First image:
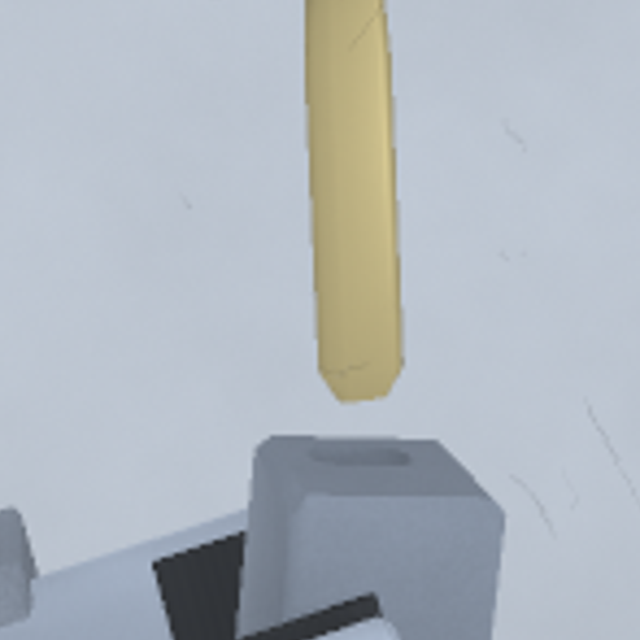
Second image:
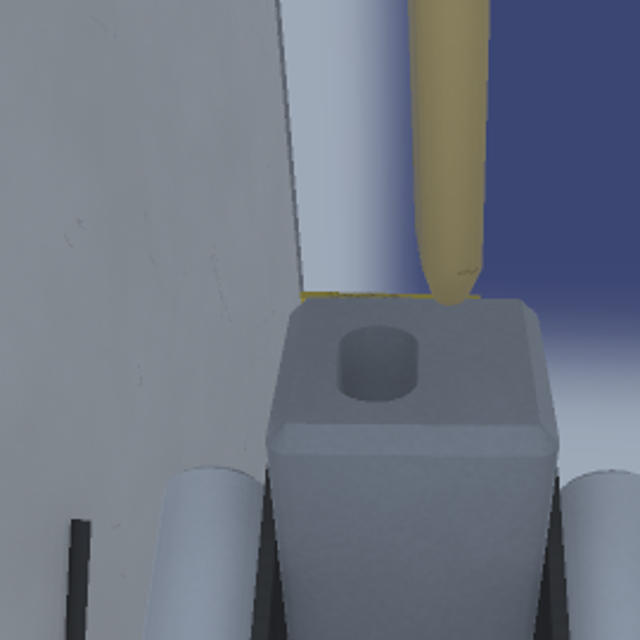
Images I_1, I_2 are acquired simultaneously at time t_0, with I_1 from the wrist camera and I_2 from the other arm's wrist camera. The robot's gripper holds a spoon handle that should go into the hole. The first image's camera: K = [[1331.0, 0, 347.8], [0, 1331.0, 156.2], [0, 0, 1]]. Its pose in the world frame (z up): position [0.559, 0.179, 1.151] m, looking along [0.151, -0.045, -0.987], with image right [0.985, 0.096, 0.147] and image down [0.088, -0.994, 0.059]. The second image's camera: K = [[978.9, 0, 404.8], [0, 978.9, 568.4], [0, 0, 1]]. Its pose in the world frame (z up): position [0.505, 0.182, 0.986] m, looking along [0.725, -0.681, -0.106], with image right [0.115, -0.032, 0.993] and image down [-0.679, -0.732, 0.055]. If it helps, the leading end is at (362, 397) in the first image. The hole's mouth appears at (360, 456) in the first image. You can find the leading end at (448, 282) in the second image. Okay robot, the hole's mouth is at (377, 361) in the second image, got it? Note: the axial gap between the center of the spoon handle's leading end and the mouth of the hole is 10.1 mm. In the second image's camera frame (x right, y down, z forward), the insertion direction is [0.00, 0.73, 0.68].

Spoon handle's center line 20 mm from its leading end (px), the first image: (356, 247)
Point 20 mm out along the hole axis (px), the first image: (375, 314)
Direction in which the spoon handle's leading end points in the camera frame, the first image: [0.04, 1.00, 0.08]
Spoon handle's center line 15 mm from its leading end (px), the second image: (447, 126)
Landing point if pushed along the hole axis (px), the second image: (444, 375)
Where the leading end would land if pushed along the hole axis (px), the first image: (354, 472)
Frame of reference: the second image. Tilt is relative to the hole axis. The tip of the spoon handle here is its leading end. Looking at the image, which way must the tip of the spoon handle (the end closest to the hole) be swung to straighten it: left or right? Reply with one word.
left
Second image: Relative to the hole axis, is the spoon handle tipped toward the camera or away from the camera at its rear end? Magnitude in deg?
Toward, 8°
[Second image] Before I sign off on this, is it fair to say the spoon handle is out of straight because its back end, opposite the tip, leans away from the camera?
No
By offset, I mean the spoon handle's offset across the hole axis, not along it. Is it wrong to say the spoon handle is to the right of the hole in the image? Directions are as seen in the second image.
No
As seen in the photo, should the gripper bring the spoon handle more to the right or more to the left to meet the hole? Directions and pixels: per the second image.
It should bring it more to the left.
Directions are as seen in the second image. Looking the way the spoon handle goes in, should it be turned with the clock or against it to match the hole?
With it
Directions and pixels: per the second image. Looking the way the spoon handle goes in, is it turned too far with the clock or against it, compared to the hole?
Against it
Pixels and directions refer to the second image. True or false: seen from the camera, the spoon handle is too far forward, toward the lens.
True
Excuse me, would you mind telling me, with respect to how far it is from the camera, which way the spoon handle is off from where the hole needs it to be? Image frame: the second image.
Too near the camera
